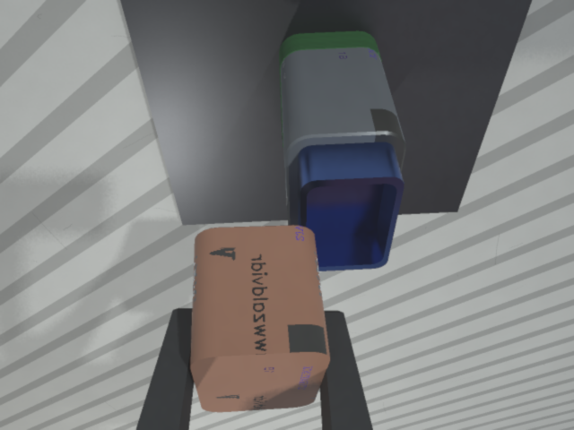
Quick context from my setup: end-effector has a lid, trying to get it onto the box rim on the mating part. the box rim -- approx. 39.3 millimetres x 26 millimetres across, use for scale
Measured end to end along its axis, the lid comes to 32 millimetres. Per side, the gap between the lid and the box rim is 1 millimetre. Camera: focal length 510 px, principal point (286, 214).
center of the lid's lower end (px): (254, 269)
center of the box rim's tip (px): (348, 229)
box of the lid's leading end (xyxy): [192, 223, 316, 305]
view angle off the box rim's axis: 51 deg
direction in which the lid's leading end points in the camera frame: [-0.08, -0.82, 0.57]
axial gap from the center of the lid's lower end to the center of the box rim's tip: 6 mm
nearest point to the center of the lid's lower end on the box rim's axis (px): (350, 245)
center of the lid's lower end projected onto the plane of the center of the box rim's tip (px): (254, 253)
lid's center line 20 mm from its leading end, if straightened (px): (254, 334)
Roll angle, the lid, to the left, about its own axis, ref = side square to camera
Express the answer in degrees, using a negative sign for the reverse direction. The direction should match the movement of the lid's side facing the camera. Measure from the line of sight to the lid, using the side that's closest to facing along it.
-2
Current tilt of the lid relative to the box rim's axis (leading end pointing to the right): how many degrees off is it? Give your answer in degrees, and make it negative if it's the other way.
-1
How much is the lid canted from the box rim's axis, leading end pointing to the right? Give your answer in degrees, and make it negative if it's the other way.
-1
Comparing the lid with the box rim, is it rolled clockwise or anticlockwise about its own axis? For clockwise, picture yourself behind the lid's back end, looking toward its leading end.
clockwise
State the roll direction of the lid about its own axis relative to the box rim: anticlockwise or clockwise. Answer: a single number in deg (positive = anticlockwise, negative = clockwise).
-4
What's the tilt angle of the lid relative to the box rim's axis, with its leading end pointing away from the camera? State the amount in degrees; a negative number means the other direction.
-6
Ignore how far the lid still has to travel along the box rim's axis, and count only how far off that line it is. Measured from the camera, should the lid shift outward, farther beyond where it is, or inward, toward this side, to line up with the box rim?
Inward
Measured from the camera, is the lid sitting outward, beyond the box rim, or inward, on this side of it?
Outward
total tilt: 6 deg
